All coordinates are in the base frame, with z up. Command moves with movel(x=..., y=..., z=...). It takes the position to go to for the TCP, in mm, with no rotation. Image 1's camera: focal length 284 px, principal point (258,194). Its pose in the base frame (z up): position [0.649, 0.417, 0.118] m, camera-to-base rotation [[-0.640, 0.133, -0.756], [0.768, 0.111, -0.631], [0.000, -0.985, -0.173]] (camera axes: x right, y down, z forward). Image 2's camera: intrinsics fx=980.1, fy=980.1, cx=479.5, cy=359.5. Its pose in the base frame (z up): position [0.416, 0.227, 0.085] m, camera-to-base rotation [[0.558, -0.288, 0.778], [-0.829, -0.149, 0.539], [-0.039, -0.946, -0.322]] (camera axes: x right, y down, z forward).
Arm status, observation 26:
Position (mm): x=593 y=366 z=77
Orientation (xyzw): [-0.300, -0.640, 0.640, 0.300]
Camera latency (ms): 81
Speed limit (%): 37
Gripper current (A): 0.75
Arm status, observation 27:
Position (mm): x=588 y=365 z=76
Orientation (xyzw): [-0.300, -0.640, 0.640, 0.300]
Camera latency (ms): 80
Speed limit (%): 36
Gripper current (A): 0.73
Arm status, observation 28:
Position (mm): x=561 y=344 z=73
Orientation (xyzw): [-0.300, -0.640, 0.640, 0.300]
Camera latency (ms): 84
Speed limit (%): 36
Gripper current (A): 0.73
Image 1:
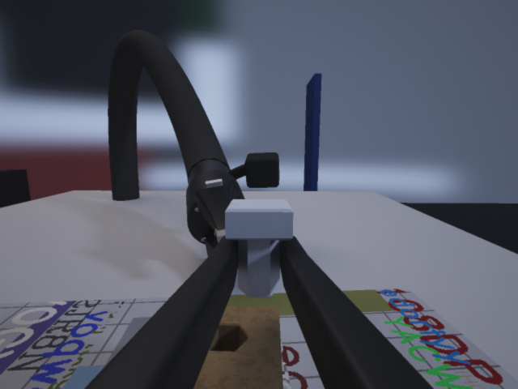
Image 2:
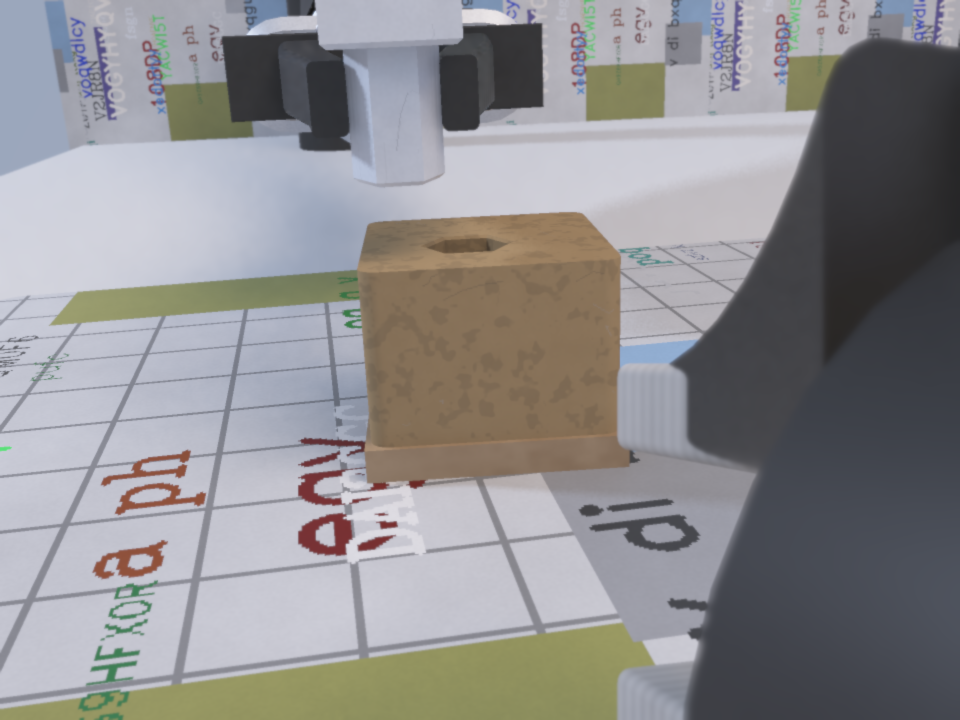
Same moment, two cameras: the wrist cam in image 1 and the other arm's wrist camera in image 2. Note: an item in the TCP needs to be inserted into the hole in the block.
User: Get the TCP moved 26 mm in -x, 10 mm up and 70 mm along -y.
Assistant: movel(x=535, y=274, z=83)
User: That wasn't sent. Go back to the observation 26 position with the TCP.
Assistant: movel(x=593, y=366, z=77)
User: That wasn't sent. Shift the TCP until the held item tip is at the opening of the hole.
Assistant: movel(x=576, y=340, z=58)
